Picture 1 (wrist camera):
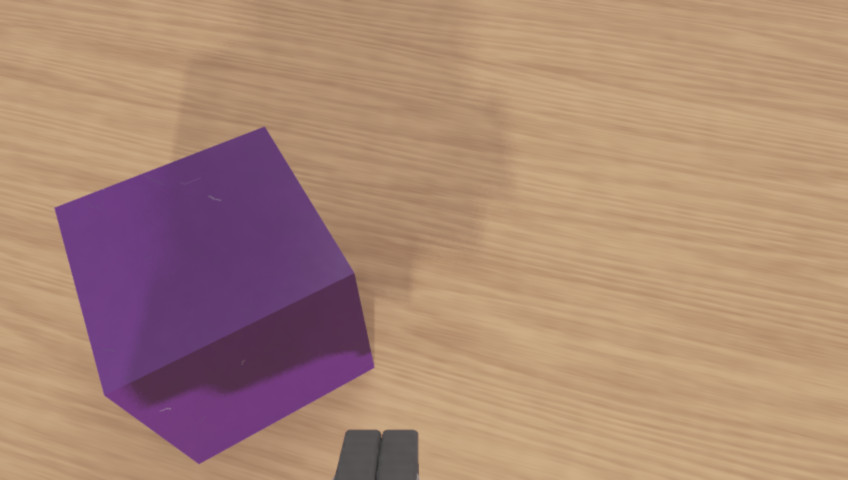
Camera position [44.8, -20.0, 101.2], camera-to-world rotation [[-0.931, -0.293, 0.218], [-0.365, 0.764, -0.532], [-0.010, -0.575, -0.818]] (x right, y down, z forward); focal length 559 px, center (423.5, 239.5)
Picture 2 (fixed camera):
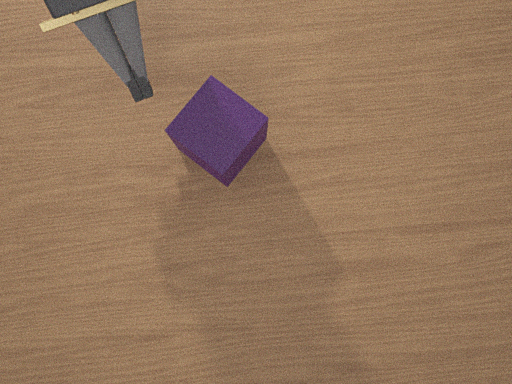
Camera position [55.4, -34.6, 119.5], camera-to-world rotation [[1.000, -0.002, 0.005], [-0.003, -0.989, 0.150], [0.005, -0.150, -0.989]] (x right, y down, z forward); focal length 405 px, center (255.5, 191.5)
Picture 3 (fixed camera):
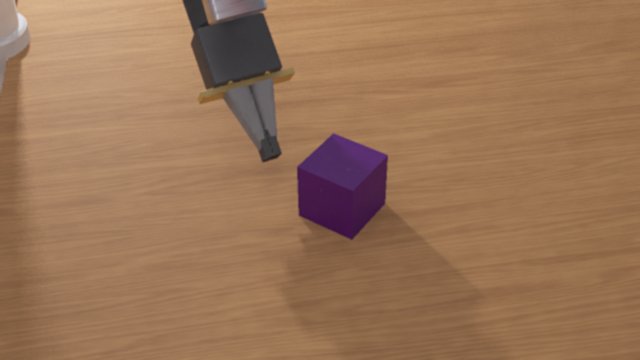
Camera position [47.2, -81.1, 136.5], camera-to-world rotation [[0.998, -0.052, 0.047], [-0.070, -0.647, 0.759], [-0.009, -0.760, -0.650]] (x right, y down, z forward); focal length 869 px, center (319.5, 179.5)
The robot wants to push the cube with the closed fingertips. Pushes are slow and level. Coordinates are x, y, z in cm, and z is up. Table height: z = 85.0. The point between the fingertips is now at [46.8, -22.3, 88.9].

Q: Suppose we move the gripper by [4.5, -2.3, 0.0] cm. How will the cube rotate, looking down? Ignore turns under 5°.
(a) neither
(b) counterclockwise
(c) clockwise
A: a
